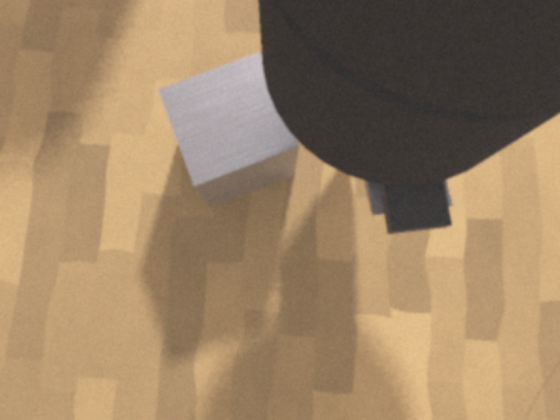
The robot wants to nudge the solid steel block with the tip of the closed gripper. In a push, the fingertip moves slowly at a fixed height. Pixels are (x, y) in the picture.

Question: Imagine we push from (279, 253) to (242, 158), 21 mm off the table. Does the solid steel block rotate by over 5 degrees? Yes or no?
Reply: No

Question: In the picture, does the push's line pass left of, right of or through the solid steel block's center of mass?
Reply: Through it
